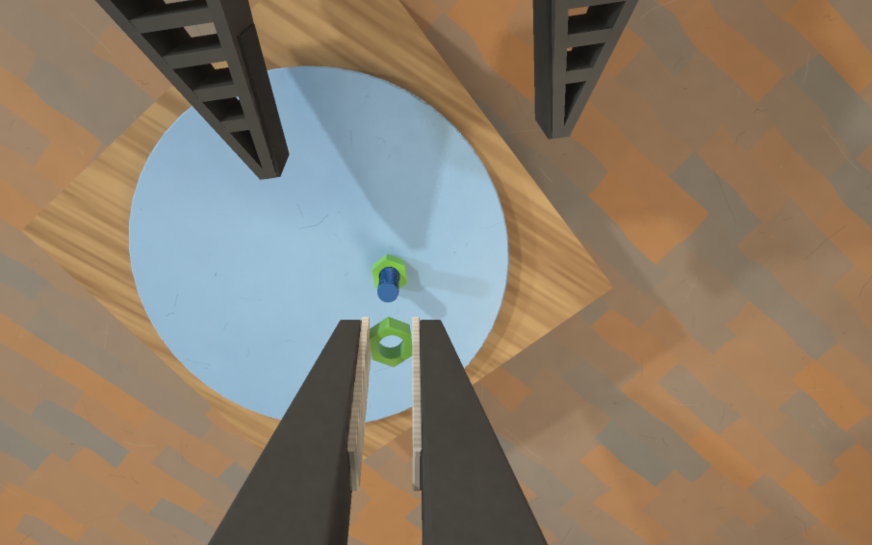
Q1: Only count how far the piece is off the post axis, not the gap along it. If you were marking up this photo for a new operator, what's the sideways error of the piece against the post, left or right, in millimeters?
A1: Right, 1.6 mm

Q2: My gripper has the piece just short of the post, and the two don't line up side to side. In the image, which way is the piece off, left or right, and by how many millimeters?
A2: Right, 1.6 mm

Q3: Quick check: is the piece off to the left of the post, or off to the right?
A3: It's off to the right.

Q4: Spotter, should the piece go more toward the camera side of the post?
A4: Yes

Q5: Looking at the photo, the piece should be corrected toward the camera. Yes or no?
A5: Yes

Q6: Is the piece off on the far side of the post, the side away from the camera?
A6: Yes

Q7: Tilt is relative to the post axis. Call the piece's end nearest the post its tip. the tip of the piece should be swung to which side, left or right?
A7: right

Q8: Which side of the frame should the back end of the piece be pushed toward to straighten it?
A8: Left
